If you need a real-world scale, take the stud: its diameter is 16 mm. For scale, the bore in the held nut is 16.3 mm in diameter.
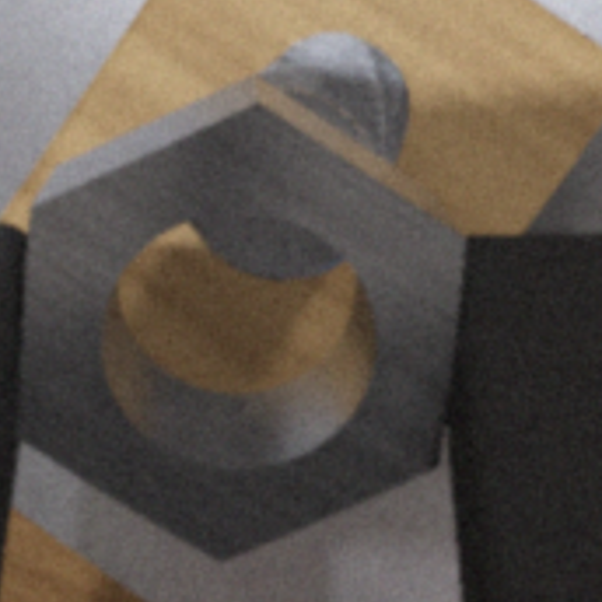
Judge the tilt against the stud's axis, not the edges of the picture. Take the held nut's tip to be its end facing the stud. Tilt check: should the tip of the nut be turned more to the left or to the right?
right

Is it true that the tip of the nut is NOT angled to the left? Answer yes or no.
no

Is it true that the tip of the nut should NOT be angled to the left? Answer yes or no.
yes

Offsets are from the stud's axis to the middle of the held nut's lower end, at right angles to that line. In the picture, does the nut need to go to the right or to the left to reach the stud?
It needs to go to the right.

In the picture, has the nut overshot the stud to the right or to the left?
It has overshot to the left.

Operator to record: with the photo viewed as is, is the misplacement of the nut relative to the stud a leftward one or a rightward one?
Leftward

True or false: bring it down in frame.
False

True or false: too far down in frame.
True
